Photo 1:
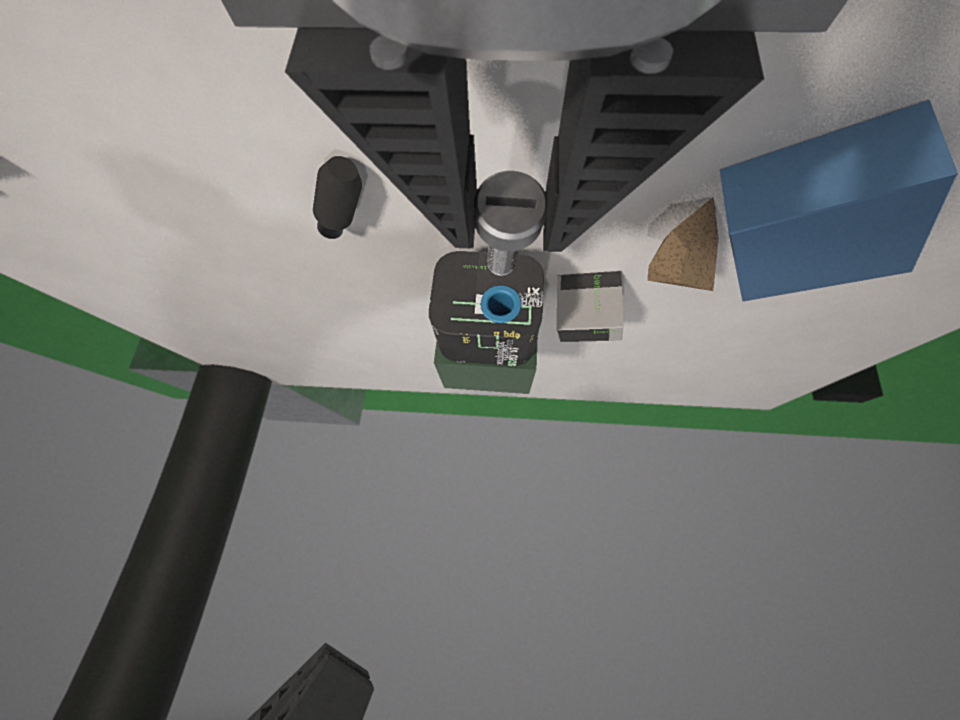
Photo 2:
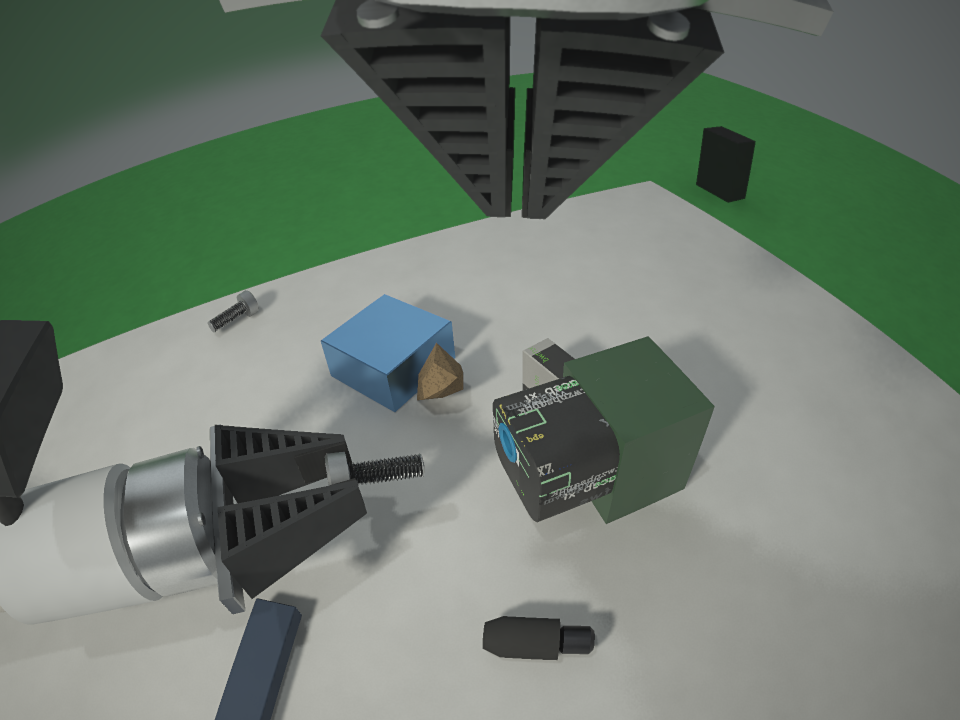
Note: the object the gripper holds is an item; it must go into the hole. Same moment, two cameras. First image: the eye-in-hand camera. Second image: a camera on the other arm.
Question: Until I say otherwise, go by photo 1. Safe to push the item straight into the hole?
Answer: No. Tilt the item's rear end 3° left and 11° away from the camera, pivoting on its tip. Move the item 3.9 mm away from the camera. Then push it straight in.
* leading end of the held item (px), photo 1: [501, 262]
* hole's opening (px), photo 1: [500, 303]
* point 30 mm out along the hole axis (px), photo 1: [502, 264]
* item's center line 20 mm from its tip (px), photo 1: [505, 236]
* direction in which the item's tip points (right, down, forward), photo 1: [-0.02, 0.16, 0.99]
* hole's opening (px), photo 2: [506, 443]
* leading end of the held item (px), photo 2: [422, 465]
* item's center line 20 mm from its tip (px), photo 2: [373, 471]
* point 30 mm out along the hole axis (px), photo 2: [439, 465]
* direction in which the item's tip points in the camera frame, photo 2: [0.95, -0.09, 0.31]
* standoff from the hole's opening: 37.2 mm
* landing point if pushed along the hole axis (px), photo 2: [506, 437]
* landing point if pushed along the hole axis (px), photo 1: [499, 311]

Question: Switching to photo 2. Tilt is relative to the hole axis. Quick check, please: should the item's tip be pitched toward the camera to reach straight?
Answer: Yes

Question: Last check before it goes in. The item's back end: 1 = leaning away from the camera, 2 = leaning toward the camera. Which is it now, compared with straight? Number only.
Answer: 2
